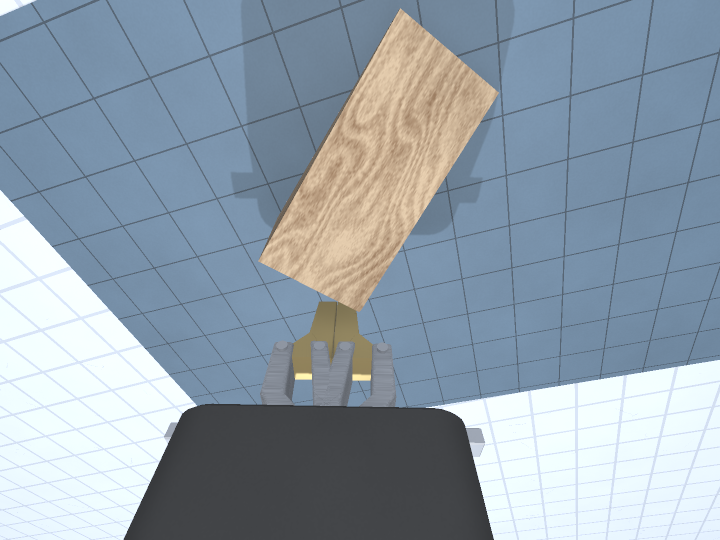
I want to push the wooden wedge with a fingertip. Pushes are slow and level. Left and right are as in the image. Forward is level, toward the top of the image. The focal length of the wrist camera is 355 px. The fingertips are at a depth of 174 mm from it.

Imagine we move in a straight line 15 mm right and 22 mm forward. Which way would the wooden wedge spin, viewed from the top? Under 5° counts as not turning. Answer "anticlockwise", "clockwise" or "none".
anticlockwise

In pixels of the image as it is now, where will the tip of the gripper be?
[367, 276]
